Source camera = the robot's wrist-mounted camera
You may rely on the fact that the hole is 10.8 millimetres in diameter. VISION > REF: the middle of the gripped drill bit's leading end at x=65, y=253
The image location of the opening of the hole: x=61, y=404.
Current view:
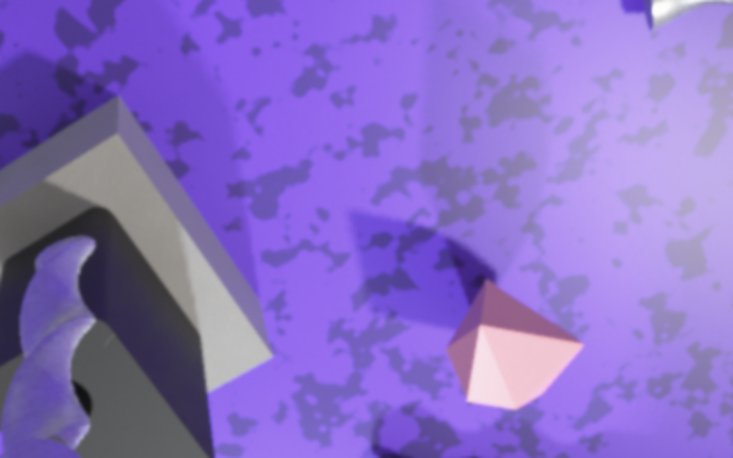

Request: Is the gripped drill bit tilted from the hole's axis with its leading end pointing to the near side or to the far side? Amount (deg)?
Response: far side, 1°
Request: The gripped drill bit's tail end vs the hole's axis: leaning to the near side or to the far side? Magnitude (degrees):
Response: near side, 1°
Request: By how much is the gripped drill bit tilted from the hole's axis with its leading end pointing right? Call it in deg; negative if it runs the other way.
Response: 0
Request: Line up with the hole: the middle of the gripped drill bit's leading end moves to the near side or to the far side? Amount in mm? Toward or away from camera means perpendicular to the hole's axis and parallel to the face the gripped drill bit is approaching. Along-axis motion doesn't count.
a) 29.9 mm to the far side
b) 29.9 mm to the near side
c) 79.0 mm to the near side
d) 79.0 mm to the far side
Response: a
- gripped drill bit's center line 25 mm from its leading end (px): x=56, y=328
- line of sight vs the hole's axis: 33°
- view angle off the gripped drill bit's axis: 24°
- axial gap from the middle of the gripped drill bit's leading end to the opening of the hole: 2.6 mm
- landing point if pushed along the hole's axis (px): x=66, y=246
